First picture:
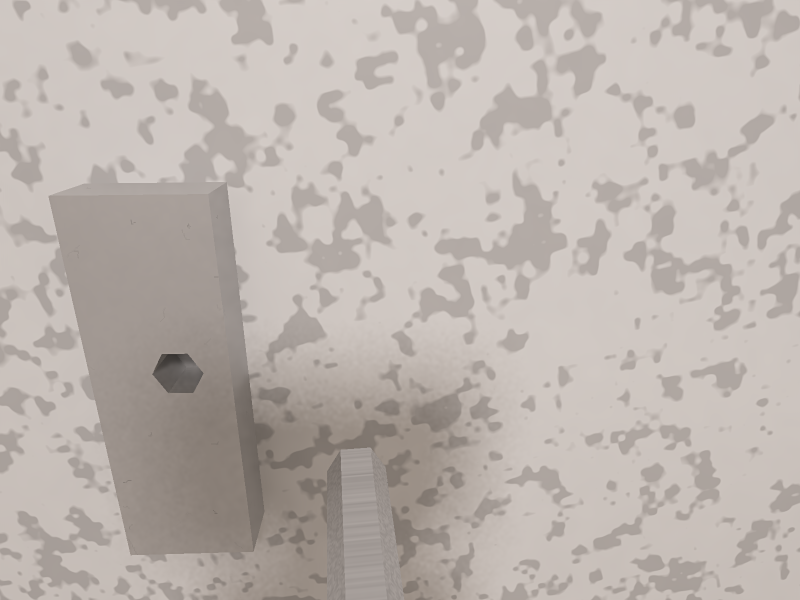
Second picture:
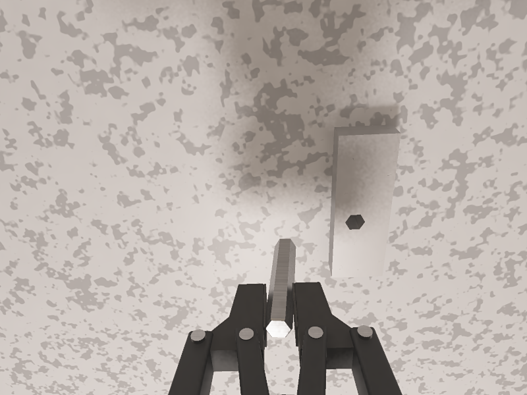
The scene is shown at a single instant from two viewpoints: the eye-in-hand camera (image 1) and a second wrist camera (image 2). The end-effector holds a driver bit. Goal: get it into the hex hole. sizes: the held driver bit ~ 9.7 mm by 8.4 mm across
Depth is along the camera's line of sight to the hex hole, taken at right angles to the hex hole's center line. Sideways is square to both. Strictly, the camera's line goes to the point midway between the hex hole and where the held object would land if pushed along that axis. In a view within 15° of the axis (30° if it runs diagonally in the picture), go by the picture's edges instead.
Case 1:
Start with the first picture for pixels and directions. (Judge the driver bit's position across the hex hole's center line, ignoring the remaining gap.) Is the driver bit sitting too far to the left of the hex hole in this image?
No
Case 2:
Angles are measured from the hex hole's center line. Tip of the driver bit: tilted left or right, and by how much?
Left by 5.5°
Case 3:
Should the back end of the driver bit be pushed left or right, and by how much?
Left, 5.5°
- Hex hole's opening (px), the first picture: (177, 373)
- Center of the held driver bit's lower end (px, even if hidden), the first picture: (356, 466)
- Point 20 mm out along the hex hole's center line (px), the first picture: (138, 430)
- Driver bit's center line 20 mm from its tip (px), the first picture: (363, 566)
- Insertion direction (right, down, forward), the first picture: [-0.03, -0.36, 0.93]
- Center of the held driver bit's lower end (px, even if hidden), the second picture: (285, 245)
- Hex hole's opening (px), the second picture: (355, 222)
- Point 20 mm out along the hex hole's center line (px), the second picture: (363, 244)
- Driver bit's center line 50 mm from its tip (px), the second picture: (278, 326)
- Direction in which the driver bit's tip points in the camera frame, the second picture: [0.10, -0.43, 0.90]
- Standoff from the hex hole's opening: 25.4 mm
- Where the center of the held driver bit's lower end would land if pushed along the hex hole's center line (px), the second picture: (283, 217)
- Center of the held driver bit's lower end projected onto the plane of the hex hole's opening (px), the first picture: (361, 389)
